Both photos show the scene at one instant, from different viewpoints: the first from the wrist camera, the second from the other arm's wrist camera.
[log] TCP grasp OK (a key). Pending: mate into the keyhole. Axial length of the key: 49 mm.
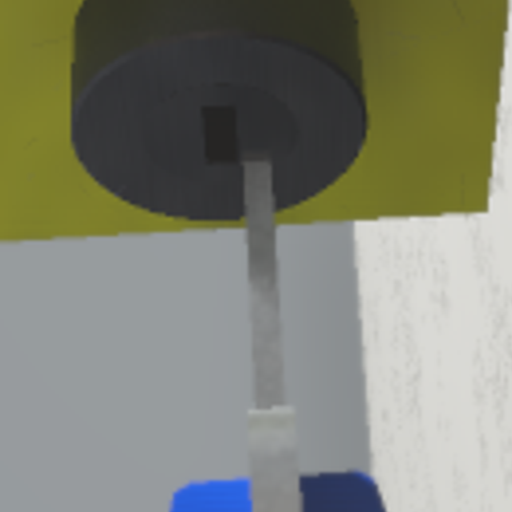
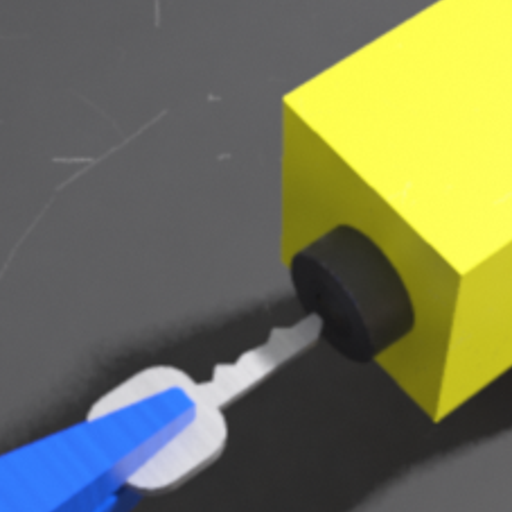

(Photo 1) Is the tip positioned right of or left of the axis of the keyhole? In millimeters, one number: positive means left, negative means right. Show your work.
Tip at (256, 159), keyhole at (220, 134)
Gap along the axis ≈ 2.0 mm
Pushed straight in, it lands at (255, 140)
Its miss has a component of 34.8 px right
Scale that way ≈ 12.03 px/mm
Offset = 34.8 / 12.03 = 2.9 mm
=> -2.9
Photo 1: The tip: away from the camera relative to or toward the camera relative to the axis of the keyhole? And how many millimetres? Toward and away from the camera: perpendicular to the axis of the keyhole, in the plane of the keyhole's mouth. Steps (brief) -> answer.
Photo 1: tip at (256, 159), keyhole at (220, 134)
Photo 2: tip at (317, 319), keyhole at (329, 309)
Let g be the gap along the axis, d the offset away from photo 1's camera, and s the offset to the right in photo 1
s ≈ 2.9 mm
In photo 1 it looks 2.1 mm out along the axis: 0.77 g + 0.64 d - 0.01 s = 2.1
In photo 2 it looks 0.3 mm across the axis (down is positive): -0.91 d + 0.41 s = 0.3
Solving: g = 2.0 mm, d = 1.0 mm
=> away, 1.0 mm
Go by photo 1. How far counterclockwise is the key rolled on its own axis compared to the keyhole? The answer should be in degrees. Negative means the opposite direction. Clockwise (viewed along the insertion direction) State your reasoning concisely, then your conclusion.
Across its tip, its midline runs from (243, 159) to (269, 158)
Matched to the keyhole, that would run from (243, 159) to (269, 158)
So it's rolled about 0°
=> 0
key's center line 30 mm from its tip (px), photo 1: (275, 484)
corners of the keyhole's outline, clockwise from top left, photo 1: (201, 106), (235, 104), (239, 162), (206, 164)
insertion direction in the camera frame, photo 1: [-0.09, -0.76, 0.64]
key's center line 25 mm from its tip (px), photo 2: (213, 391)
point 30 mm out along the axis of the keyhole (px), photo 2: (203, 396)
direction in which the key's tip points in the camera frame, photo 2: [0.74, -0.54, 0.40]
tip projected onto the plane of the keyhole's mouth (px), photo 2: (326, 314)
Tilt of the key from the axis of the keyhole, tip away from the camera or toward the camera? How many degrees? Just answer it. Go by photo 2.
0°
